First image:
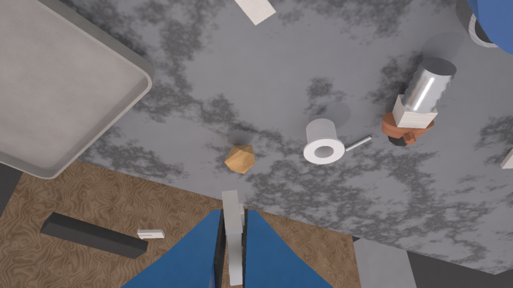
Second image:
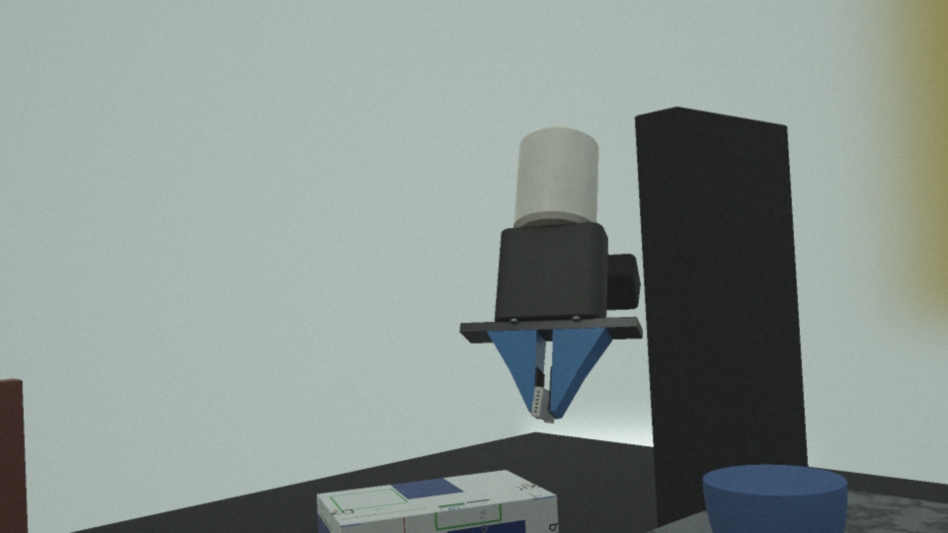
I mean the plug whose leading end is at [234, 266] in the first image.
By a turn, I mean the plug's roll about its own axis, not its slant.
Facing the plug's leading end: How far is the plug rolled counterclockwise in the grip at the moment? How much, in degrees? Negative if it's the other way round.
-8
